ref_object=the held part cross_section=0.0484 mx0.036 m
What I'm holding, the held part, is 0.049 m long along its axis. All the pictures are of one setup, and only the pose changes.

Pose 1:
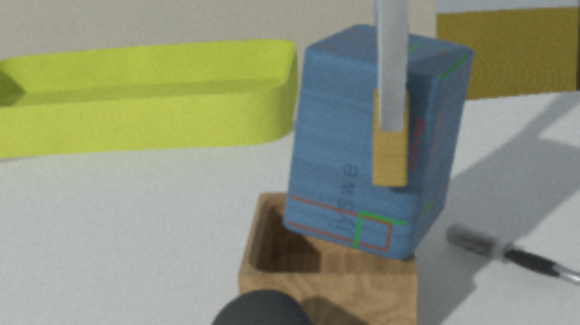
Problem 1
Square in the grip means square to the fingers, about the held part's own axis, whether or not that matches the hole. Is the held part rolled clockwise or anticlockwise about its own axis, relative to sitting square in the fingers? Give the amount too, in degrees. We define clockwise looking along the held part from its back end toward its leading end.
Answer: 18° clockwise
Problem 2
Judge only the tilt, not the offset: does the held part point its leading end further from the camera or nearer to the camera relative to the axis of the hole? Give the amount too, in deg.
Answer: 0°
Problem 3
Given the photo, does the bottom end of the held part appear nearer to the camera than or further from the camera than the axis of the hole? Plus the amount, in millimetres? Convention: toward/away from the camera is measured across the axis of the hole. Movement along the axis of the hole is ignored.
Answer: 0 mm
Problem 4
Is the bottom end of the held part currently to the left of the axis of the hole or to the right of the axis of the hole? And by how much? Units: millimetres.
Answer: 11 mm right
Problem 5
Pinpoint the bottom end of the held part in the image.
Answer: (367, 215)
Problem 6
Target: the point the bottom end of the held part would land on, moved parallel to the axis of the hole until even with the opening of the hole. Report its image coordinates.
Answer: (368, 228)
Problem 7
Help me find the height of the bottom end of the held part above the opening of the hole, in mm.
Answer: 4

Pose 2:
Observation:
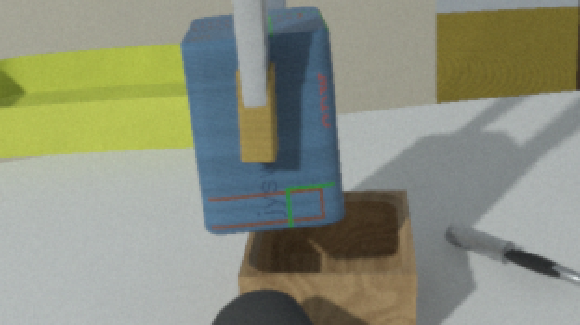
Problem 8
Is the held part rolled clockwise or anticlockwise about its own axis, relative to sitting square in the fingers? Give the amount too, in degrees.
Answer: 6° anticlockwise
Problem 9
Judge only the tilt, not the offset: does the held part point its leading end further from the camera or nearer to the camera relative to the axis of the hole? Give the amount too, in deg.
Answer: 3° nearer
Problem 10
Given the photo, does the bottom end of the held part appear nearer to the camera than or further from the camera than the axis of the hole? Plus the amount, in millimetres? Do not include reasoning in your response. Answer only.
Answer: 5 mm nearer
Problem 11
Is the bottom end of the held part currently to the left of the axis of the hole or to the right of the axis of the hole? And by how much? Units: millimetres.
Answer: 15 mm left
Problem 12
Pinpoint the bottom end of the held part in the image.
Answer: (273, 199)
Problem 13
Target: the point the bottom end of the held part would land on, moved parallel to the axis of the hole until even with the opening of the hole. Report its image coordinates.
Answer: (276, 238)
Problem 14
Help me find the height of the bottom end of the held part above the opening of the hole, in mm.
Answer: 12

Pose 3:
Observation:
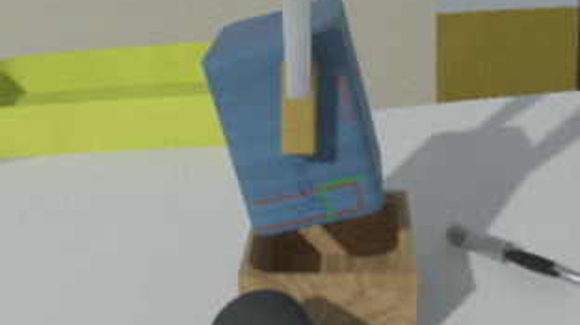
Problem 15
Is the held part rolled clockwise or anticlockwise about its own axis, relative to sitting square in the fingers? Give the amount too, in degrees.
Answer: 0°
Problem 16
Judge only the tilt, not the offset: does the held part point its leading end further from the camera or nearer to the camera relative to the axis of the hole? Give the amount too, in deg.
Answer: 0°
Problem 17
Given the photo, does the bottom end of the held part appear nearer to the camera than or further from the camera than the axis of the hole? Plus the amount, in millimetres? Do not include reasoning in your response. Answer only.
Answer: 3 mm further
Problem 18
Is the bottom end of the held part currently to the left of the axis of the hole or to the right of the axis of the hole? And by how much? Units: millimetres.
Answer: 2 mm left
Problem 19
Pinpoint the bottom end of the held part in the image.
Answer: (321, 191)
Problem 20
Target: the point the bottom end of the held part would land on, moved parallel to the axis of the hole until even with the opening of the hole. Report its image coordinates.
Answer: (322, 225)
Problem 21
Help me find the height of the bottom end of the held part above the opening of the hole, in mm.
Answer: 11

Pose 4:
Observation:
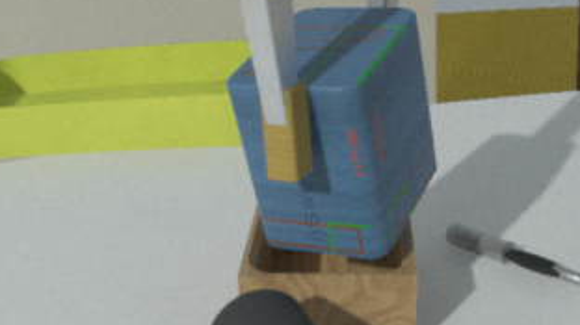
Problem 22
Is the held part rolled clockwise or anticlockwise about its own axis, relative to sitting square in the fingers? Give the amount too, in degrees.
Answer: 0°
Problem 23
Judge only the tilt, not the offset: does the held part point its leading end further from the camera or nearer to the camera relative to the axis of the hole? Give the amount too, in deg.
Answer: 11° further
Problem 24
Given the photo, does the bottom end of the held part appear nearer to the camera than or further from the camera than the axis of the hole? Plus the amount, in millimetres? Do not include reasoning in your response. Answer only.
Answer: 2 mm nearer
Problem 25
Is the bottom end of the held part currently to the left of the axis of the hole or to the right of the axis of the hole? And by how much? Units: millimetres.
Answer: 7 mm right
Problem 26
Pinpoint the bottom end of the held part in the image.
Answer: (355, 203)
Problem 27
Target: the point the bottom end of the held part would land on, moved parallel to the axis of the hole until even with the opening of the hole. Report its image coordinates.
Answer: (355, 231)
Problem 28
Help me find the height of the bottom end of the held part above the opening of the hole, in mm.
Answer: 9

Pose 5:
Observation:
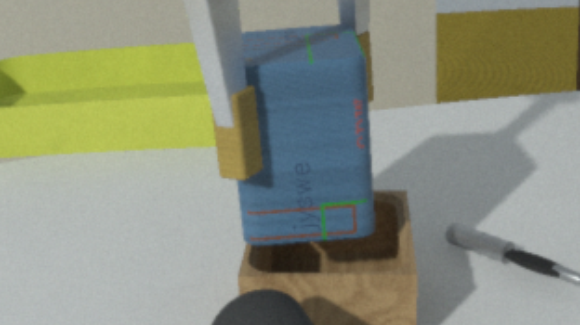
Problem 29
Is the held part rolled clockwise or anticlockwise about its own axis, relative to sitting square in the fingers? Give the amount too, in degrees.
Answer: 31° anticlockwise
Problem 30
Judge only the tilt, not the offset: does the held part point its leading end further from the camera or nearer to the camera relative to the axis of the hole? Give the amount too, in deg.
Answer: 1° nearer
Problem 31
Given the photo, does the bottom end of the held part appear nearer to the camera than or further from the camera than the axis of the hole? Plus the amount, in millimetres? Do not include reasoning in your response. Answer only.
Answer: 7 mm further
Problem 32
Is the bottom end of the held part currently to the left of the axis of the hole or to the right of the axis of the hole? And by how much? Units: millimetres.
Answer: 7 mm left
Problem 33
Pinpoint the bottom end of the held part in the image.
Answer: (306, 209)
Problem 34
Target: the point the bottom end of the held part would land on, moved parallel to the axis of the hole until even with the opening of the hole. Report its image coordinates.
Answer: (307, 220)
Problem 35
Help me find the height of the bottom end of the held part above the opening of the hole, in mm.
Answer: 4

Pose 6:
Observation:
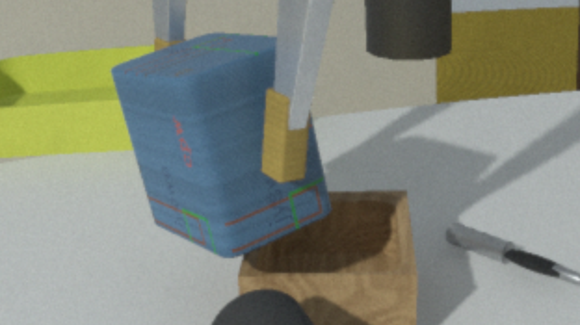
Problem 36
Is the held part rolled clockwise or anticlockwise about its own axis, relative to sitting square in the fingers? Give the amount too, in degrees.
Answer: 1° anticlockwise
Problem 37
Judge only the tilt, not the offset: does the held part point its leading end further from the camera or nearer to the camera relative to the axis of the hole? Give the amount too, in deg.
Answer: 1° nearer
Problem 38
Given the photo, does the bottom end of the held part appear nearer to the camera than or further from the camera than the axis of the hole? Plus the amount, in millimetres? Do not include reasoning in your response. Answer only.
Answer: 2 mm further
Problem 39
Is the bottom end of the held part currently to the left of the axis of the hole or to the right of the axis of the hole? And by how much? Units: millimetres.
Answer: 26 mm left
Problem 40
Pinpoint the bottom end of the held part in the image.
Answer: (239, 217)
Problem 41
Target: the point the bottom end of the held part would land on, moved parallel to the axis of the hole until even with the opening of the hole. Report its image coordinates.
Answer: (241, 231)
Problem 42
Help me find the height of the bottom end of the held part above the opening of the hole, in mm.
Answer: 4

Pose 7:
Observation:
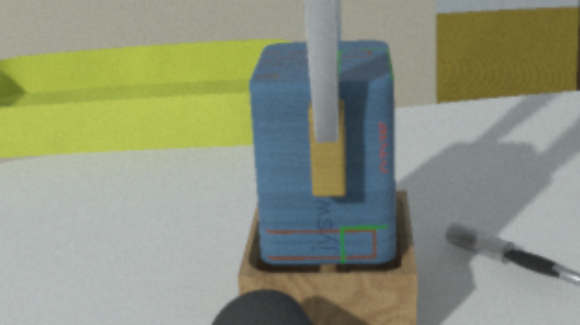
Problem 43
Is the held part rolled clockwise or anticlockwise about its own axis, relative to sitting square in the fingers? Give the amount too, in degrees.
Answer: 0°
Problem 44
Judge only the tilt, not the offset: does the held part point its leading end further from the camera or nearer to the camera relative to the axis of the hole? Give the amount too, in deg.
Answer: 0°
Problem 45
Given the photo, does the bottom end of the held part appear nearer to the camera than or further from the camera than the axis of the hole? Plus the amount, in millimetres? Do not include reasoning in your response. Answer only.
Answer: 0 mm
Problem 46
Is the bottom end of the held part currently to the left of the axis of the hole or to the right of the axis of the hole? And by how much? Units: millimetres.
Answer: 0 mm
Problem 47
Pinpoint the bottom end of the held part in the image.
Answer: (330, 227)
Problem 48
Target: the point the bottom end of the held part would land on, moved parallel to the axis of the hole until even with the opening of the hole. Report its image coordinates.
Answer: (330, 229)
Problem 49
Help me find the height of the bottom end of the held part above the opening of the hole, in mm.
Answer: 0

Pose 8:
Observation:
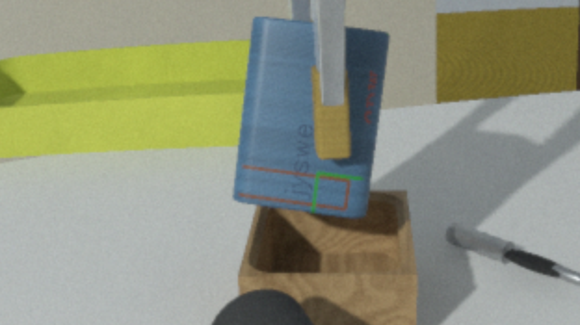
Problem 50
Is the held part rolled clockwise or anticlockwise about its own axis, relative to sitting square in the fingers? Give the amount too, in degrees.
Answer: 12° clockwise
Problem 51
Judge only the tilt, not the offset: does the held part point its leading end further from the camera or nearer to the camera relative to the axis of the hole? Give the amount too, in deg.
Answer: 14° nearer
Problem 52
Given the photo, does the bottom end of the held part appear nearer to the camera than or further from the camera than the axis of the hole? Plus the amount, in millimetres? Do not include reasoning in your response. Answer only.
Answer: 4 mm further
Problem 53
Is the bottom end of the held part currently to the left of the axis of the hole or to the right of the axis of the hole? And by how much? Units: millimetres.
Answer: 7 mm left
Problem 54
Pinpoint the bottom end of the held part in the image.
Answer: (303, 198)
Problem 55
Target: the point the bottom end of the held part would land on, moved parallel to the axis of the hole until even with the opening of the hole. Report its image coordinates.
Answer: (304, 224)
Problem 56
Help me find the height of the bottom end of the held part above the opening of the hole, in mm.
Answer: 8
